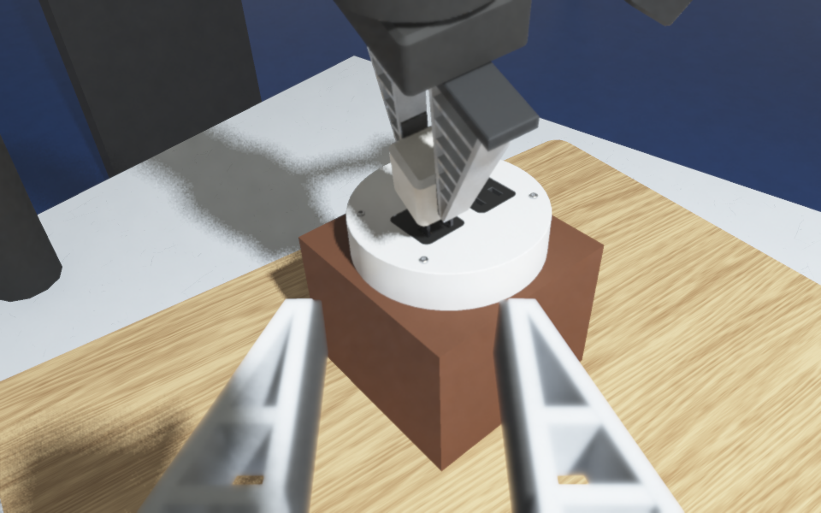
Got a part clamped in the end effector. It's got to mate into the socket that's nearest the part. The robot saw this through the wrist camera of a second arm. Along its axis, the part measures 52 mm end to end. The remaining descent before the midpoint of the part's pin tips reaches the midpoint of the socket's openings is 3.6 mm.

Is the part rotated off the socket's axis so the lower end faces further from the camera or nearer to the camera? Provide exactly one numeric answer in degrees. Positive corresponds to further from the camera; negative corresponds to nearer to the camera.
+19

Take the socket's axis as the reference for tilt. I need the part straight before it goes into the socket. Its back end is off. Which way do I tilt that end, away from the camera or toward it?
Away from the camera.

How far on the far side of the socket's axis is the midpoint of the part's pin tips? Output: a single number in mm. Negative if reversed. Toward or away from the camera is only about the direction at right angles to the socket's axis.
-3.6

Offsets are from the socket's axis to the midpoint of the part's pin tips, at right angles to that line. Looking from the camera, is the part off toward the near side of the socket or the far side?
Near side

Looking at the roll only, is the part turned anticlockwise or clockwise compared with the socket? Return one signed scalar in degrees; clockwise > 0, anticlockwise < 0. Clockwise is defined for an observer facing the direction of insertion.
+13
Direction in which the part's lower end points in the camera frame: [0.07, 0.50, 0.86]
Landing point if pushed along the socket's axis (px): (432, 225)
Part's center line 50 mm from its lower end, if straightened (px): (430, 130)

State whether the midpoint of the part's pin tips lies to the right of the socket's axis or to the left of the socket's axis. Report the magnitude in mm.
Right, 2.6 mm

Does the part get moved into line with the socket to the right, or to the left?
left
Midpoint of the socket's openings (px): (427, 221)
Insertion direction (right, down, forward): [0.04, 0.76, 0.65]

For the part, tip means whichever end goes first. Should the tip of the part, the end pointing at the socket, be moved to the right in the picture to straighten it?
No

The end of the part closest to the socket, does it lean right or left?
It leans right.
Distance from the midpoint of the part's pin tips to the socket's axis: 4.5 mm
